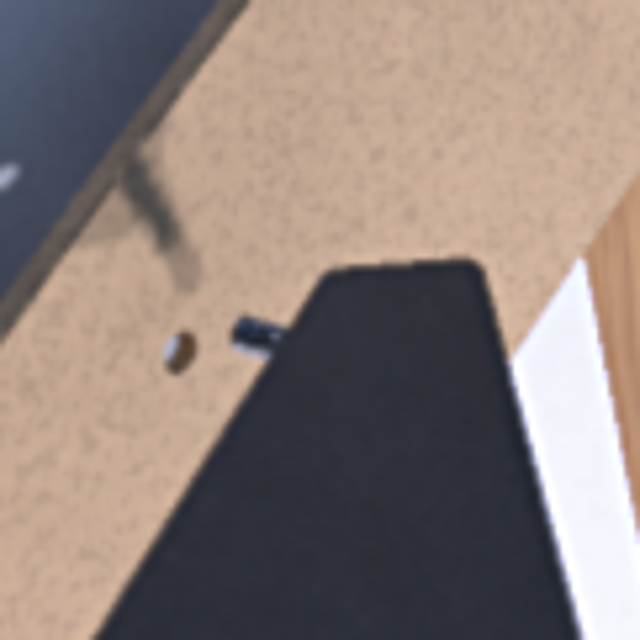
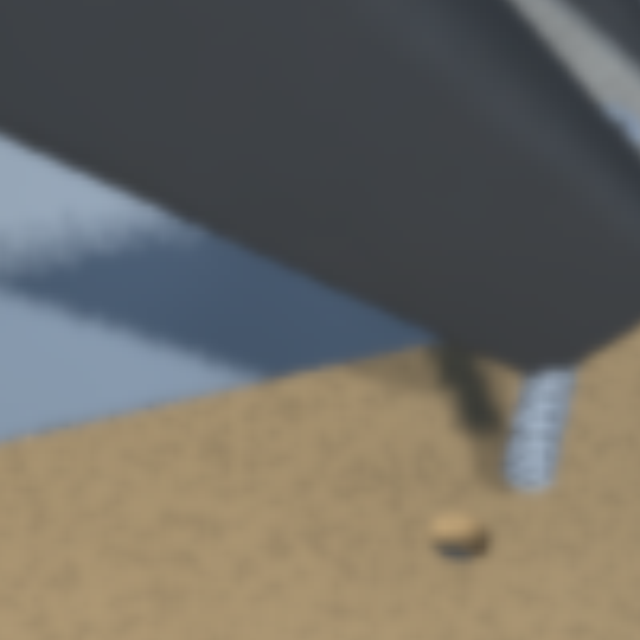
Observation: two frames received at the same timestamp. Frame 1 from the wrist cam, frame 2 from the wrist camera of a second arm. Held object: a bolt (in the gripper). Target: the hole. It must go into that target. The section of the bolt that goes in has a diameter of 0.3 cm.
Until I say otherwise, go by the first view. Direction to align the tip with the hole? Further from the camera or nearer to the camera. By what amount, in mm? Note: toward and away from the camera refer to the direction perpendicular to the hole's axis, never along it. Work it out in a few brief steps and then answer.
The first view: tip at (242, 333), hole at (180, 352)
The second view: tip at (527, 475), hole at (458, 537)
Let g be the gap along the axis, d the offset away from the first view's camera, and s the offset downward in the first view
s ≈ -3.3 mm
In the first view it looks 3.8 mm out along the axis: 0.71 g + 0.7 d + 0.01 s = 3.8
In the second view it looks 4.2 mm out along the axis: 0.73 g - 0.43 d - 0.54 s = 4.2
Solving: g = 4.1 mm, d = 1.3 mm
Answer: 1.3 mm nearer
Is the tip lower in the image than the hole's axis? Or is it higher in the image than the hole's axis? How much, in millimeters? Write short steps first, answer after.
Tip at (242, 333), hole at (180, 352)
Gap along the axis ≈ 4.1 mm
Pushed straight in, it lands at (207, 318)
Its miss has a component of 42.3 px toward the top of the picture
Scale that way ≈ 12.93 px/mm
Offset = 42.3 / 12.93 = 3.3 mm
Answer: 3.3 mm higher
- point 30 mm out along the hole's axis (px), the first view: (463, 477)
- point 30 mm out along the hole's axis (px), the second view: (550, 124)
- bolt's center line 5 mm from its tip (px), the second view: (542, 405)
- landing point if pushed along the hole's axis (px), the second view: (515, 527)
